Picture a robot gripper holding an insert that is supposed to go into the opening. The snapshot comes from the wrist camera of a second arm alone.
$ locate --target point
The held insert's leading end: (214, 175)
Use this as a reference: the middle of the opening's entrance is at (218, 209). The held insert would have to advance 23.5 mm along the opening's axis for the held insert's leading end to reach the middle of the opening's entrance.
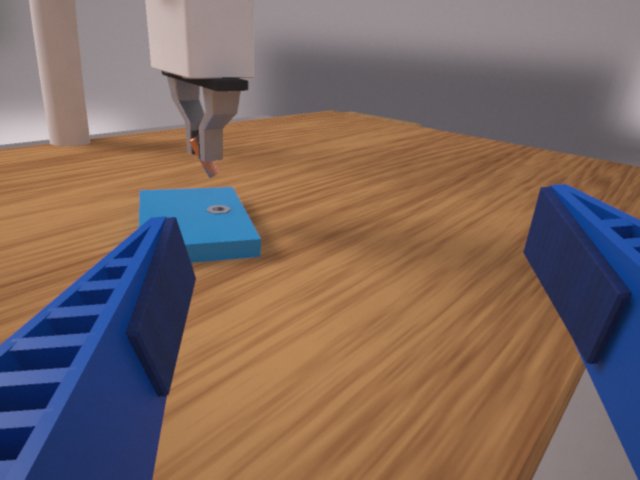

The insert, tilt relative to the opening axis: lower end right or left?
Right
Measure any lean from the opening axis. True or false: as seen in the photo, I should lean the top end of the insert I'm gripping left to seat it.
False
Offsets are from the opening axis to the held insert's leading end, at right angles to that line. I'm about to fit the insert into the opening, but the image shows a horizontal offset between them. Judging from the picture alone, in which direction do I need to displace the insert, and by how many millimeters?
Right, 2 mm.
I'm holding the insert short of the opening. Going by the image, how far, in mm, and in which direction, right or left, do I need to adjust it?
2 mm, right
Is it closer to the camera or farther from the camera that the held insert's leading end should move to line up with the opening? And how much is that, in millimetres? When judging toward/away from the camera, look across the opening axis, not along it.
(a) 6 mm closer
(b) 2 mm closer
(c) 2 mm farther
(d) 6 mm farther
a
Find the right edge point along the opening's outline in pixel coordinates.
(224, 209)
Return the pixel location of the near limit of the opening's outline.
(218, 211)
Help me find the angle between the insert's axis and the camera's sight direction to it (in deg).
80°
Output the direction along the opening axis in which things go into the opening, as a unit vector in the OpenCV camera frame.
[-0.06, 0.92, 0.40]
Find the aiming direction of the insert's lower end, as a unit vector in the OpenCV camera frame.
[0.40, 0.83, 0.39]
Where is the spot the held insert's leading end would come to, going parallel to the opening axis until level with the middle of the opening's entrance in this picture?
(215, 206)
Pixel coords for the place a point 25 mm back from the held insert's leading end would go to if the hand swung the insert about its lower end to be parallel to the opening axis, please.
(213, 139)
